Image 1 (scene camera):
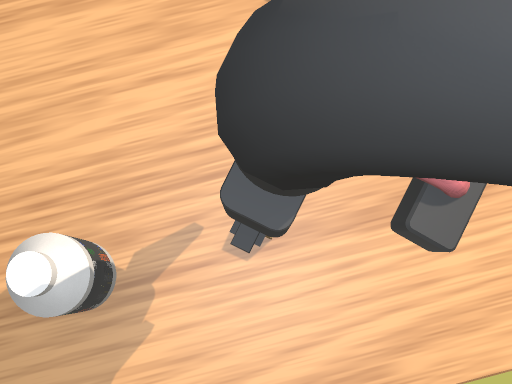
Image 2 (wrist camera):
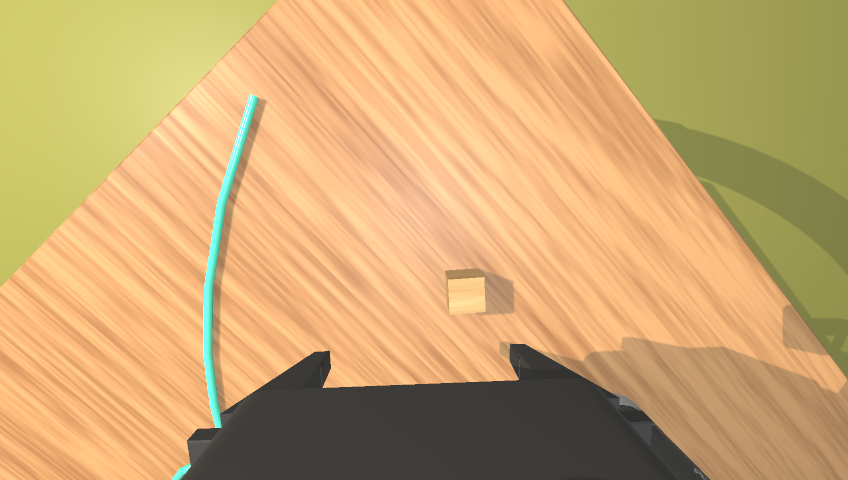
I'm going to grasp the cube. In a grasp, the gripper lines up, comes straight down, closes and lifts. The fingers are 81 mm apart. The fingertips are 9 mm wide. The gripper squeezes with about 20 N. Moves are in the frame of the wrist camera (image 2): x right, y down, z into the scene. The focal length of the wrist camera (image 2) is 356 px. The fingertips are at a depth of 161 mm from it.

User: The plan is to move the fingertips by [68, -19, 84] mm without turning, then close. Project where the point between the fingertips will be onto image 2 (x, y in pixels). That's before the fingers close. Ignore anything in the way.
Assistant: [520, 288]

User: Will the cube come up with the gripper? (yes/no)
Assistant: no

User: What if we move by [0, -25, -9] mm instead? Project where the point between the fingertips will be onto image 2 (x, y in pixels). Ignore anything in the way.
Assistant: [420, 303]

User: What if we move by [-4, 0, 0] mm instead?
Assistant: [411, 355]

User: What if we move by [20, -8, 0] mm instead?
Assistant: [464, 339]

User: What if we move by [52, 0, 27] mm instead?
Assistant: [518, 339]
